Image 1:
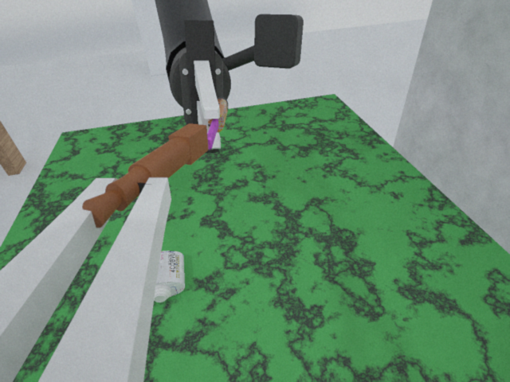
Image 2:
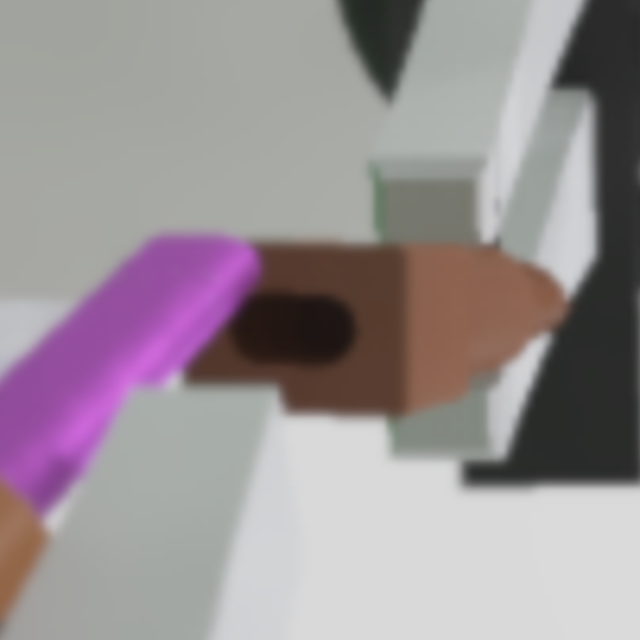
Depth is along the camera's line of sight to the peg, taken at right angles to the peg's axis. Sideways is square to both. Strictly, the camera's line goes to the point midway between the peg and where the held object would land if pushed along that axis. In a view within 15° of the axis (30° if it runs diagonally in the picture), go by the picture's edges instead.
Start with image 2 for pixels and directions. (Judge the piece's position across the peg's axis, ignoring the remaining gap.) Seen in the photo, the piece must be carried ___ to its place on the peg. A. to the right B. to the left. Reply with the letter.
B

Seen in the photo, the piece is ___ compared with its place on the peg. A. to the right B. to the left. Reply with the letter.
A

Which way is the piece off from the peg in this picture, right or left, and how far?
Right, 4.2 mm

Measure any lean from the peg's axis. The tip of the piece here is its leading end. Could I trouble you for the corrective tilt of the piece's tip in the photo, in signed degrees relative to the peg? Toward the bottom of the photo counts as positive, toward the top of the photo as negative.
+17°

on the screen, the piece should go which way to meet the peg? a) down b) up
b

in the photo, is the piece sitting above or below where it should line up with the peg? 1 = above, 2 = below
2
